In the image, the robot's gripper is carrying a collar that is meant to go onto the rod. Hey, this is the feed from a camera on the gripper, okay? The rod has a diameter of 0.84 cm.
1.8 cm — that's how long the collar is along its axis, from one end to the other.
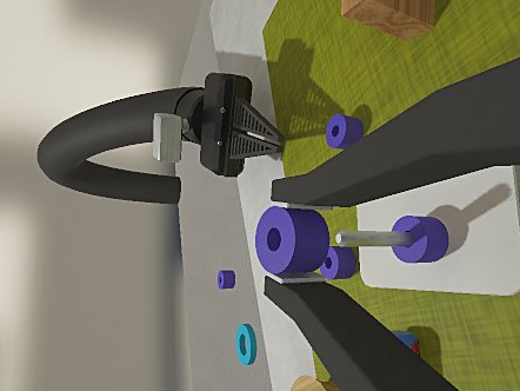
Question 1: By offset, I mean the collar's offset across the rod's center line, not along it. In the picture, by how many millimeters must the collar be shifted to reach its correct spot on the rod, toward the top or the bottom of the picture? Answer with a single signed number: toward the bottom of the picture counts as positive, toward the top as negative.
-1.0 mm
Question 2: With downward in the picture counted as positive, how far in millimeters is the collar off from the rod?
+1.0 mm
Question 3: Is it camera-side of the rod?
Yes.
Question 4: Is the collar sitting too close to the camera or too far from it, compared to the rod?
Too close
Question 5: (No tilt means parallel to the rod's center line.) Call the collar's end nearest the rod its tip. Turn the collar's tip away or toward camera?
toward
